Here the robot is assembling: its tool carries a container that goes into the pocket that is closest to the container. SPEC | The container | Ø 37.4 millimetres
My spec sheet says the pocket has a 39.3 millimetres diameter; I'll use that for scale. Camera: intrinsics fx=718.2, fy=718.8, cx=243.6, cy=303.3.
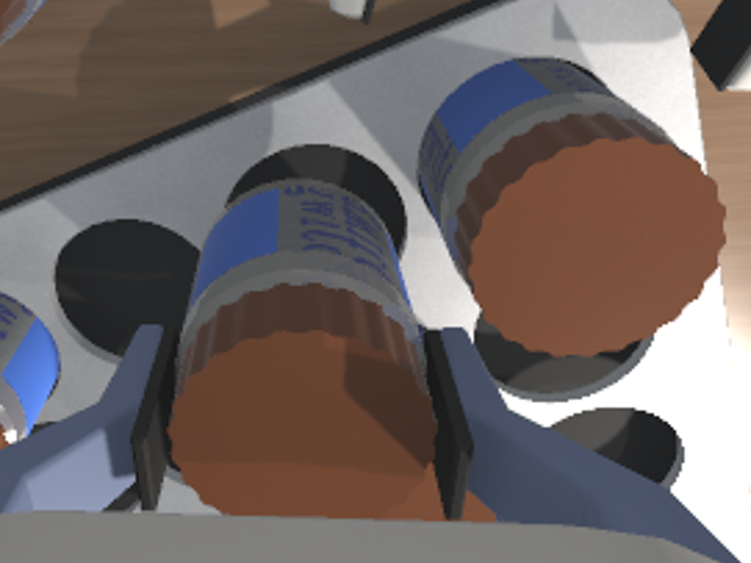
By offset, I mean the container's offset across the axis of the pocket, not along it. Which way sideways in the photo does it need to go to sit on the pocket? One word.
right
